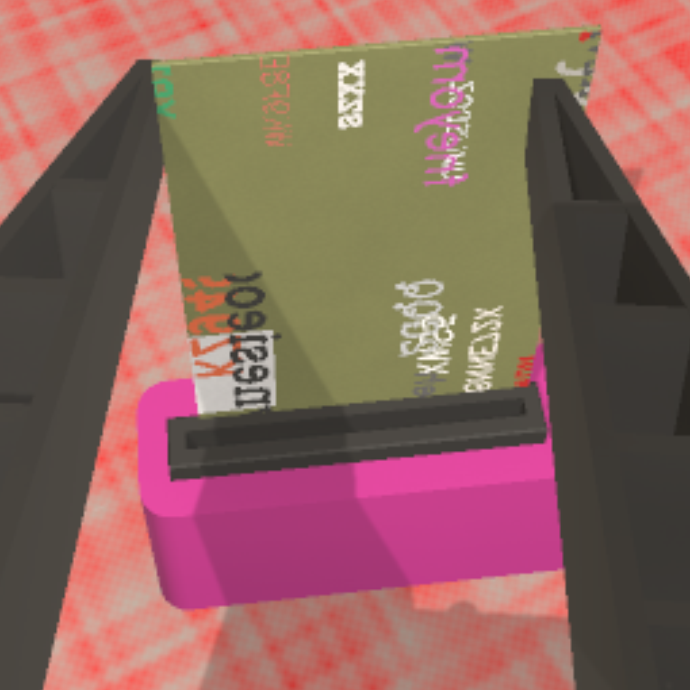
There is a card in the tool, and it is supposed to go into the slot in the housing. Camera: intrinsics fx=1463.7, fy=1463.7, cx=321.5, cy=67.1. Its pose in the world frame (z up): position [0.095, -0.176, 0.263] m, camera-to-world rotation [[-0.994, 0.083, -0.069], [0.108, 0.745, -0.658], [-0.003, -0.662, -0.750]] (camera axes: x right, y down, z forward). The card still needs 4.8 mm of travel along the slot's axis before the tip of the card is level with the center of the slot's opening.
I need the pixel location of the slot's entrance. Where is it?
[356, 423]

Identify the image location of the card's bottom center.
[364, 400]

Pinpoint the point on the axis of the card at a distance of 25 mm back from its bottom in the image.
[367, 318]

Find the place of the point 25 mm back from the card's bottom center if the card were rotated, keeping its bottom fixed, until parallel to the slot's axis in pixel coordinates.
[367, 318]

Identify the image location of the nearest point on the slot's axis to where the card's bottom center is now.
[357, 409]

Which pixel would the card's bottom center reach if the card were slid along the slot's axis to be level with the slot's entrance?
[364, 414]

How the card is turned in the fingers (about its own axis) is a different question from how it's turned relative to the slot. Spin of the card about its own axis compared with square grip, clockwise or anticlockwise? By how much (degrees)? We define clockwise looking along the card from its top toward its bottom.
9° anticlockwise

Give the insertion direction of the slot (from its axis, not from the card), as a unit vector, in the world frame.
[0.00, 0.00, -1.00]

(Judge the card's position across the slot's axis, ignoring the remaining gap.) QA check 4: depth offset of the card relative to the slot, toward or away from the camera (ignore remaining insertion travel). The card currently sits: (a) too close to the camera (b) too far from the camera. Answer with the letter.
b

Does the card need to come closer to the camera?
Yes.

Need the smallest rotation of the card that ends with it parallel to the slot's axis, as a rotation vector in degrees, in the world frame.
[0, 0, 0]
